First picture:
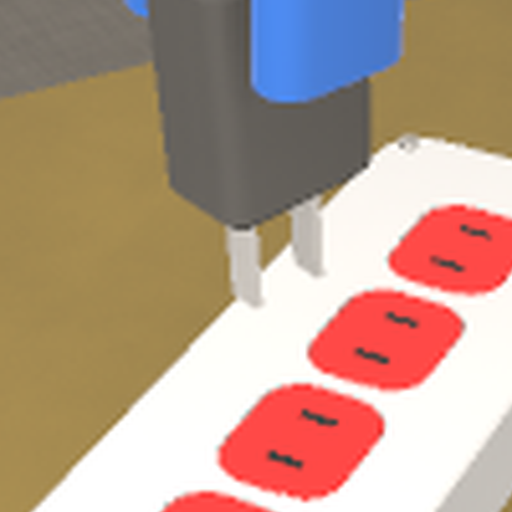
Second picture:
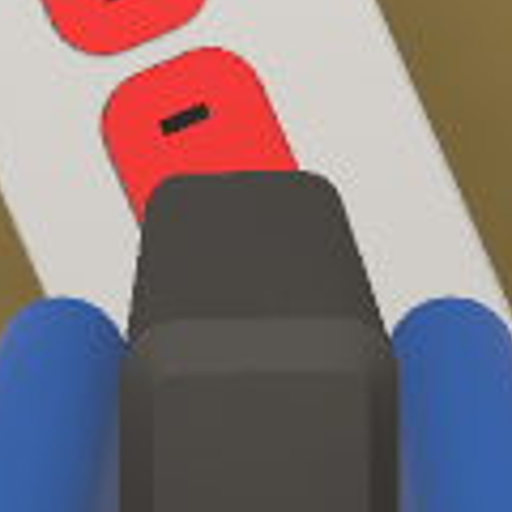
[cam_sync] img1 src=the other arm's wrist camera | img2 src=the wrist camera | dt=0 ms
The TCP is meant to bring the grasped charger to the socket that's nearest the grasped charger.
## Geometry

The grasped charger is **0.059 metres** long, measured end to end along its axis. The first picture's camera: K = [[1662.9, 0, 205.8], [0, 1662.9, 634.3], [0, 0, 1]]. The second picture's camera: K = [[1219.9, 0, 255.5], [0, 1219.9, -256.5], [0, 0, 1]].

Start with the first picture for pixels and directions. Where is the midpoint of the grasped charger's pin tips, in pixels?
x=278, y=286

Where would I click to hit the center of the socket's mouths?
x=301, y=439

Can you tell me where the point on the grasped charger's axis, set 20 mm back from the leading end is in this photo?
x=270, y=179

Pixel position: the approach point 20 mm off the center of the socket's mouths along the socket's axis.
x=302, y=347

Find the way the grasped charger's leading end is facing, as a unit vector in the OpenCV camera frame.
[0.09, 0.69, 0.72]

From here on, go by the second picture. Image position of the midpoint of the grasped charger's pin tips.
x=238, y=239

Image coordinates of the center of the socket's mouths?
x=202, y=160

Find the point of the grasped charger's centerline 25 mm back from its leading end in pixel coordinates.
x=245, y=331

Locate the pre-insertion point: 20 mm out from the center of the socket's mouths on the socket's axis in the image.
x=195, y=214

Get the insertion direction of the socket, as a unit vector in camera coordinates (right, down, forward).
[0.00, 0.00, 1.00]

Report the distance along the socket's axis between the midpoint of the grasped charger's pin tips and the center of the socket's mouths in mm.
29.6 mm

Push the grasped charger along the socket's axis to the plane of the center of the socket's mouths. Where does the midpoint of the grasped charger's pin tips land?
x=241, y=154

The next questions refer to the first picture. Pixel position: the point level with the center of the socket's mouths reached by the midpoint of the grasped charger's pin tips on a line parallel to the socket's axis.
x=279, y=424

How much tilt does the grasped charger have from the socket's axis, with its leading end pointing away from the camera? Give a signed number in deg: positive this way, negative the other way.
-0.4

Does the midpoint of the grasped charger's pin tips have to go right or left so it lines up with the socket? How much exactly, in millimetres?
Right, 4.0 mm

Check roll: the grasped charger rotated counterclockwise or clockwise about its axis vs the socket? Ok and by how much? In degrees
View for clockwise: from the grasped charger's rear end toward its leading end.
Clockwise, 23.5°

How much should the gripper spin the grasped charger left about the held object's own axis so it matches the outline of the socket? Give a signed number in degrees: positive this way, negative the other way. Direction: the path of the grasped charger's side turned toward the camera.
-23.5

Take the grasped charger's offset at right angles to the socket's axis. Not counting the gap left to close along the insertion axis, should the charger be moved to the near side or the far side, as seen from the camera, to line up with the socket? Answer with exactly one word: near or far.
near

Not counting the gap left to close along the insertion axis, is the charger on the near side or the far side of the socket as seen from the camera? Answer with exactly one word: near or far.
far
